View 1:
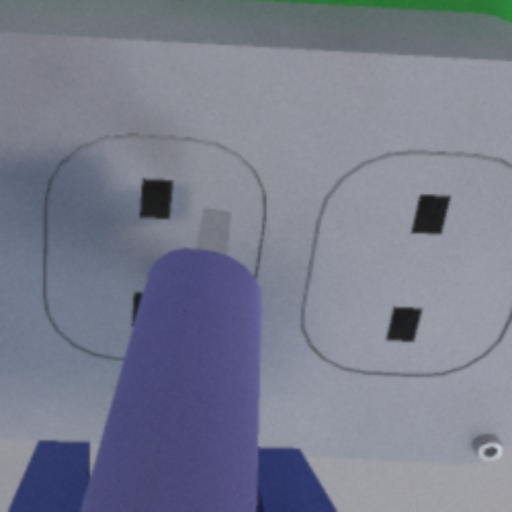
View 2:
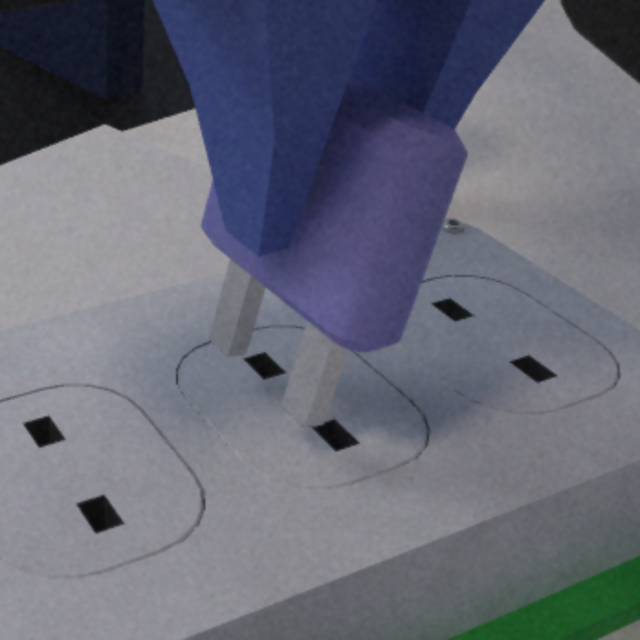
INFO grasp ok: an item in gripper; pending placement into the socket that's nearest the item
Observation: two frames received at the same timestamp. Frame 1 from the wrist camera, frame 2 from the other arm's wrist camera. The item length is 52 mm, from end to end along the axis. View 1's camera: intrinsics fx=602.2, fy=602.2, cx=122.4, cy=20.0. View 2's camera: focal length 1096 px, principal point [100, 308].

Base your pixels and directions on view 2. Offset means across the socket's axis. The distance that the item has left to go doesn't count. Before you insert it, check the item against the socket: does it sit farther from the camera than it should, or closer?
Closer
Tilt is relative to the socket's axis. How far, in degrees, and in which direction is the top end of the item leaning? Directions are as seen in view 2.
9° to the right
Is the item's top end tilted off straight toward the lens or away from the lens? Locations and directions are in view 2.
Away from the lens, 8 degrees.
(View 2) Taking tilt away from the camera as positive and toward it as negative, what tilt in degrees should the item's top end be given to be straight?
-8°
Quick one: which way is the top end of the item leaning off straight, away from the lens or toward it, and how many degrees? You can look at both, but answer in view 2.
Away from the lens, 8°
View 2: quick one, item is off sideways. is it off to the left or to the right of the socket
to the left
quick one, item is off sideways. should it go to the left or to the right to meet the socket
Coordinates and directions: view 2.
to the right
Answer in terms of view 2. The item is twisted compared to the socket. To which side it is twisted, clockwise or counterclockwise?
Counterclockwise
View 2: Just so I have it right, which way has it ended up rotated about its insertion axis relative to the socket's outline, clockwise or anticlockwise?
Anticlockwise
